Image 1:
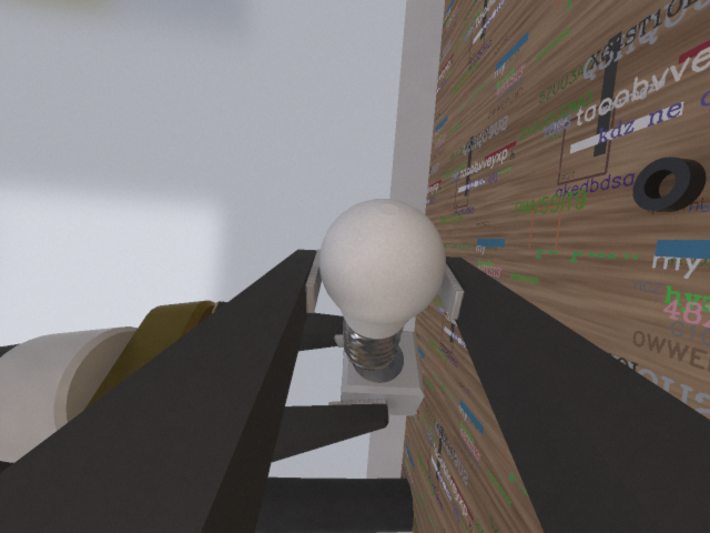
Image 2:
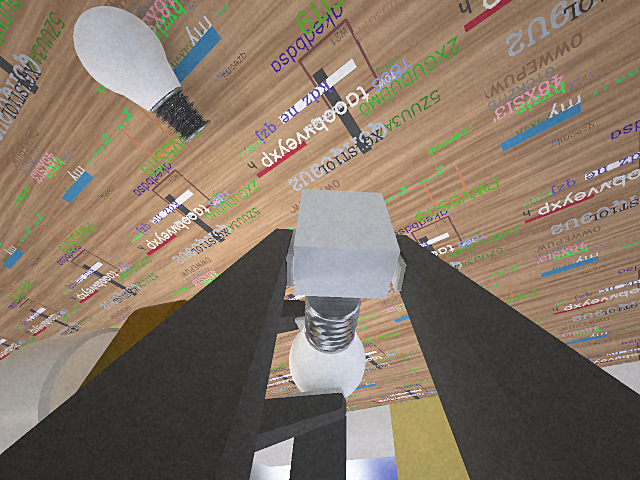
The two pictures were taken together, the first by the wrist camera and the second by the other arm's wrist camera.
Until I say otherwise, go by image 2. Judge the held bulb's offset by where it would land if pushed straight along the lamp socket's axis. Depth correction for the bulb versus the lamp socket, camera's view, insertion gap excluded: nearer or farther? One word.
farther

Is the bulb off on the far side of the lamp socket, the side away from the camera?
No

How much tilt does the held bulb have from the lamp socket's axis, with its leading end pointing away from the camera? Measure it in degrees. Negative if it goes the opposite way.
+1
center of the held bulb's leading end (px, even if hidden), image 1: [370, 346]
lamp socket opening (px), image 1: [377, 357]
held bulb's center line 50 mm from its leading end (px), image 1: [380, 269]
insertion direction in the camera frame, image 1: [-0.08, 0.73, 0.68]
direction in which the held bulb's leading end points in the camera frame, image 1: [-0.06, 0.73, 0.68]
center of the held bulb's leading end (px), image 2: [333, 295]
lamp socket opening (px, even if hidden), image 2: [337, 269]
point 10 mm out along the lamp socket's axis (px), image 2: [335, 284]
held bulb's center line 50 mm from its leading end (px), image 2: [327, 354]
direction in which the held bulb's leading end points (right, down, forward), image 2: [0.05, -0.80, -0.60]
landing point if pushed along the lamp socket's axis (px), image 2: [335, 278]
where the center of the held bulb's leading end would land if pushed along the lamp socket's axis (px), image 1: [367, 358]
